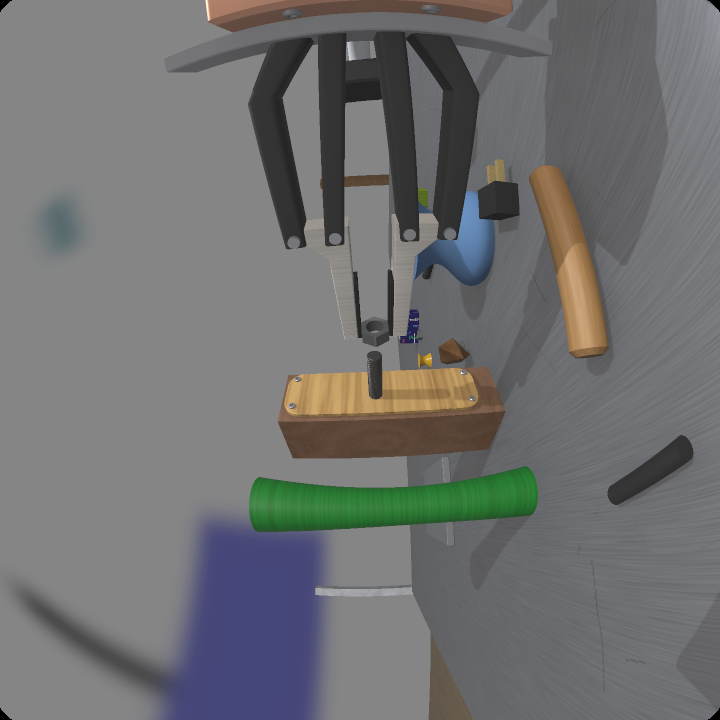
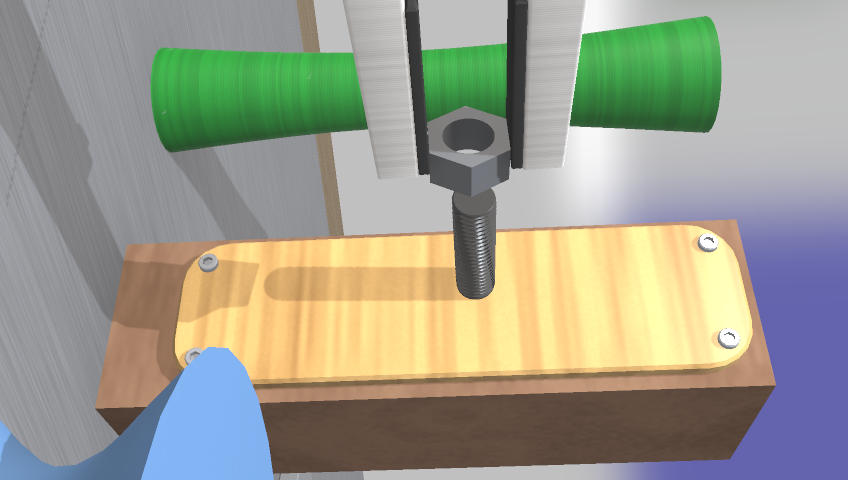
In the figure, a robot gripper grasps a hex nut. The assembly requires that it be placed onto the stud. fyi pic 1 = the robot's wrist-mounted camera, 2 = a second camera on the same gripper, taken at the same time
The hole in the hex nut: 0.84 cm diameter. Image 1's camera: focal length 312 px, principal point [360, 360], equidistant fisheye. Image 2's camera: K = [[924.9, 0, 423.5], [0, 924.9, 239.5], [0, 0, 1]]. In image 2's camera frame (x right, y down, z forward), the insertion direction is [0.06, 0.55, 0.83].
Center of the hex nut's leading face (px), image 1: [375, 336]
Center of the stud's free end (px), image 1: [374, 355]
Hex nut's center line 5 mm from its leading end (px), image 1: [375, 329]
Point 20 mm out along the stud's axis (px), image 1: [373, 322]
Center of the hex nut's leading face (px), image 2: [468, 166]
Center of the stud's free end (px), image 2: [474, 198]
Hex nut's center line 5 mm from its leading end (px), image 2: [468, 144]
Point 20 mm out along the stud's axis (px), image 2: [472, 123]
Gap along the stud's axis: 11 mm
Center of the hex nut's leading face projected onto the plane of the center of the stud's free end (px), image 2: [468, 204]
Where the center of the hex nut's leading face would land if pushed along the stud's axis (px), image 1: [376, 353]
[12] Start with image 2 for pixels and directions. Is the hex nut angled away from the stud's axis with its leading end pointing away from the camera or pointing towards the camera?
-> Towards
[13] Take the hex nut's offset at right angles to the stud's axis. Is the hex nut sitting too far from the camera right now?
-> No
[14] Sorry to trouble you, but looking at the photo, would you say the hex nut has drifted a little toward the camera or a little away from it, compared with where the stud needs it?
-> toward
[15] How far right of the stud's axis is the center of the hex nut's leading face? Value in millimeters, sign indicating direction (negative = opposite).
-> -1
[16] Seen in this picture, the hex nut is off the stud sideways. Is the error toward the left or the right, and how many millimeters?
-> Toward the left, 1 mm
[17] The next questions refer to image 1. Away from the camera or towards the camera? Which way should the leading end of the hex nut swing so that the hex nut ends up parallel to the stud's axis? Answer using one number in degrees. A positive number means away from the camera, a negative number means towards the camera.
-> -9
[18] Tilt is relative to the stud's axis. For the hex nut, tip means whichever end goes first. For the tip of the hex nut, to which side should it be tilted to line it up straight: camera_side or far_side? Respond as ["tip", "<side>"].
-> ["tip", "camera_side"]
